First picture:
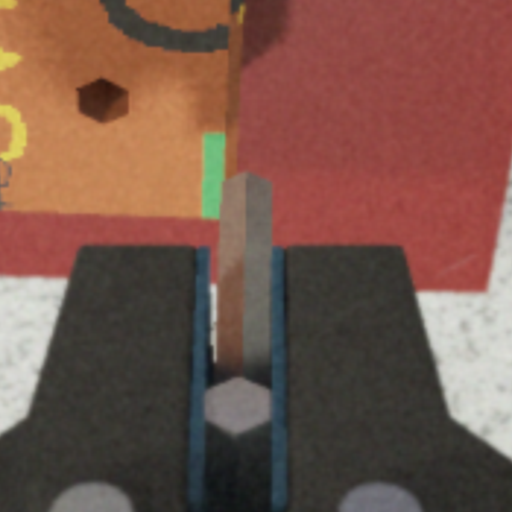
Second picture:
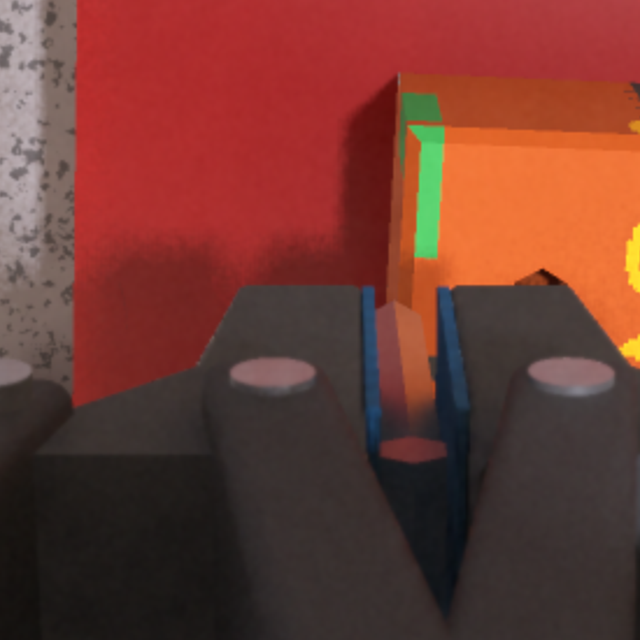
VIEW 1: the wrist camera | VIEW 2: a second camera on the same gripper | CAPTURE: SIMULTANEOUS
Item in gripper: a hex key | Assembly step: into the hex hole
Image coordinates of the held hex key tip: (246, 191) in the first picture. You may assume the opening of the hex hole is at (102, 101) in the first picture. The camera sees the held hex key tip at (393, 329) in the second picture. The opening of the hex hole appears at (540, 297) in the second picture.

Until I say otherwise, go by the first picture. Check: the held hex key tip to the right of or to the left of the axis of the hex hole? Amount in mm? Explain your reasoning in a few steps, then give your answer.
Tip at (246, 191), hex hole at (102, 101)
Gap along the axis ≈ 10.5 mm
Pushed straight in, it lands at (248, 109)
Its miss has a component of 145.4 px right
Scale that way ≈ 12.1 px/mm
Offset = 145.4 / 12.1 = 12.0 mm
=> 12.0 mm right

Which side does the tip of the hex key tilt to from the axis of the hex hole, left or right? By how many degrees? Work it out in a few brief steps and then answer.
Tip at (246, 191)
30 mm back along its center line: (240, 488)
If it were straight, that would be at (242, 483)
The difference has a component of 1.1 px left
At about 15.02 px/mm, that's 1.1 / 15.02 = 0.1 mm
Its back end leans asin(0.1 / 30) = 0° that way
=> 0 degrees

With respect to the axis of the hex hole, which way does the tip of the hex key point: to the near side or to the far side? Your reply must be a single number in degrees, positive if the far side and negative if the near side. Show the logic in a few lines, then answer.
Tip at (246, 191)
30 mm back along its center line: (240, 488)
If it were straight, that would be at (242, 483)
The difference has a component of 5.5 px to the far side
At about 9.79 px/mm, that's 5.5 / 9.79 = 0.6 mm
Its back end leans asin(0.6 / 30) = 1° that way, so its tip points to the near side
=> -1

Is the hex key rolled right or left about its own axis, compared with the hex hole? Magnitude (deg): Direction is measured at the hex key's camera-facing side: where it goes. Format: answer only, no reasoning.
3 degrees left
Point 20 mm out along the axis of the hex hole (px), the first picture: (84, 265)
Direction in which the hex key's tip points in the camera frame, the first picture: [0.01, -0.71, 0.71]
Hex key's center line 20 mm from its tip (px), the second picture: (403, 416)
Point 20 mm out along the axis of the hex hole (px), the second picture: (567, 380)
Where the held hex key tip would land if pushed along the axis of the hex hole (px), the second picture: (389, 288)

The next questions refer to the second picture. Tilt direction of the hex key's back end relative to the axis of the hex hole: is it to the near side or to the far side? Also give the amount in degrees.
1 degree to the near side

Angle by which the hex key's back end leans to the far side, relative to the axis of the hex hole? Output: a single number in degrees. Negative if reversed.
-1
